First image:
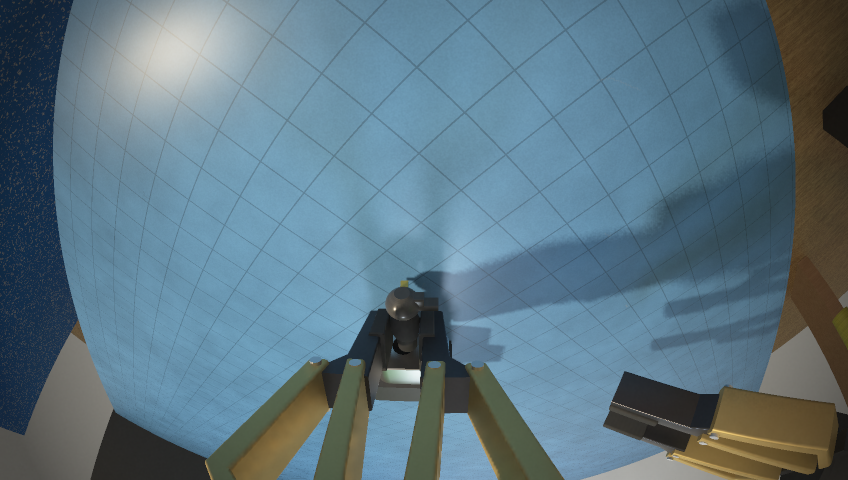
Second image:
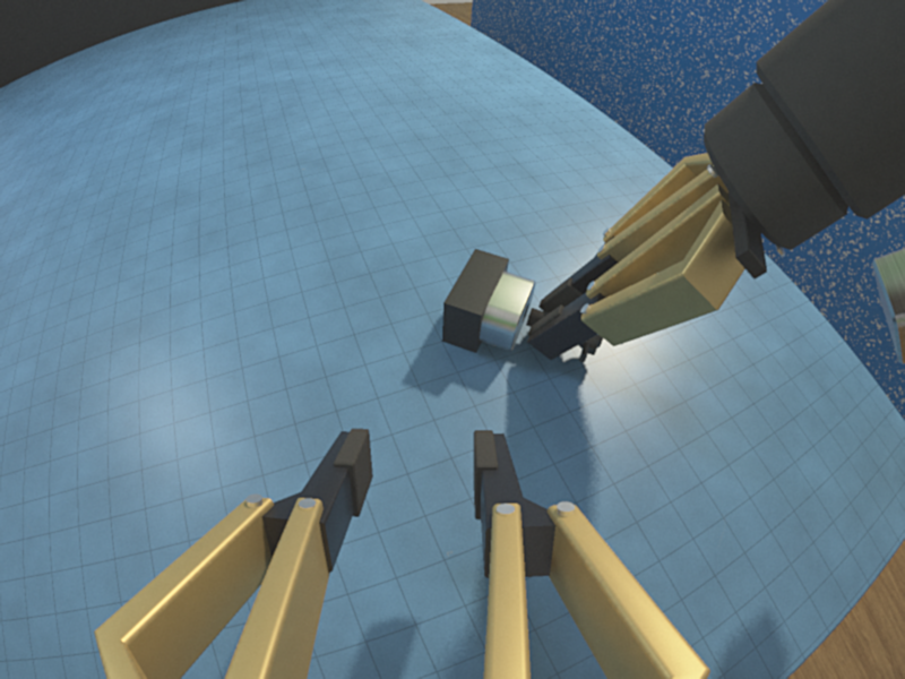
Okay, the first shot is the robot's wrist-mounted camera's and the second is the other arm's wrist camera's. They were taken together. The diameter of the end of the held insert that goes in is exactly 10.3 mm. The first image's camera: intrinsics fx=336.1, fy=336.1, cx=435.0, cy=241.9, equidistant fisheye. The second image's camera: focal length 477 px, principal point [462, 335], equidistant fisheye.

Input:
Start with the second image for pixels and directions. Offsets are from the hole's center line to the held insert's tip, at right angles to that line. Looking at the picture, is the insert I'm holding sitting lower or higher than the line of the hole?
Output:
lower
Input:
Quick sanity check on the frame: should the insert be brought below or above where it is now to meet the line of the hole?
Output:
Above
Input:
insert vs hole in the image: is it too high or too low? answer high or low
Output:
low
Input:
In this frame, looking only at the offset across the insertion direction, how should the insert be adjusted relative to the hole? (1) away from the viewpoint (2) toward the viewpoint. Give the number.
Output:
1
